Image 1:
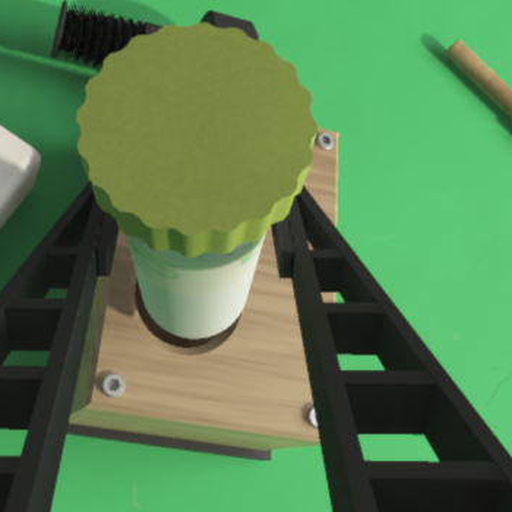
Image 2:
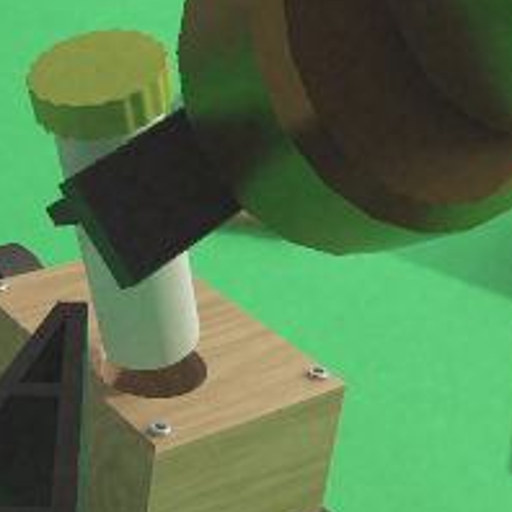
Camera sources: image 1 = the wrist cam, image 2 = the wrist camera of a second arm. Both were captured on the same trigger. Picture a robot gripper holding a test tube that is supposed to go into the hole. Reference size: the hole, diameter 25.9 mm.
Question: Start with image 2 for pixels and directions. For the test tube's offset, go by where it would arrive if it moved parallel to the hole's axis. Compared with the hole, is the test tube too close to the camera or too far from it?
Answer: Too close

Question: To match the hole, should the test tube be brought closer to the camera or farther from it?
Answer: Farther

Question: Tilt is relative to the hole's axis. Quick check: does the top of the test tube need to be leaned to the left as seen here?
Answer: No.

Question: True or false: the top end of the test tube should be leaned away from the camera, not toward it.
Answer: True

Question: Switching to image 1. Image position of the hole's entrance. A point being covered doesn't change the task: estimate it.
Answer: (187, 294)

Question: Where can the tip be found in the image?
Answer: (194, 285)

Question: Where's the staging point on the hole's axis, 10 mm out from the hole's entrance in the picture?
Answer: (200, 284)

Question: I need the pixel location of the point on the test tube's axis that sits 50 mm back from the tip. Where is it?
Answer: (195, 209)

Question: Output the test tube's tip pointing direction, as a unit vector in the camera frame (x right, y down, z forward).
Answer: [-0.01, 0.41, 0.91]

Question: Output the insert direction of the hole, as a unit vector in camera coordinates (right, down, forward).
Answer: [-0.32, 0.38, 0.87]

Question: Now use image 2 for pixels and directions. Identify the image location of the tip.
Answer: (151, 338)

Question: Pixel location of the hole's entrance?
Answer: (150, 365)

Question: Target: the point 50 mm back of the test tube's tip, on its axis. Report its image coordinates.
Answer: (120, 182)

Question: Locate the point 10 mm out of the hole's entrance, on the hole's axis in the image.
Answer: (154, 333)

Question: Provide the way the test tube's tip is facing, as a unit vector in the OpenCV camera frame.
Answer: [0.16, 0.77, 0.61]

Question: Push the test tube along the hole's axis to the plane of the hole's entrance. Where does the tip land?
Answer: (148, 367)

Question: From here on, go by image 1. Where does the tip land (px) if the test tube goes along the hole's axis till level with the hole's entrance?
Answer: (183, 294)

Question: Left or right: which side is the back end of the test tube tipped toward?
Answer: Left
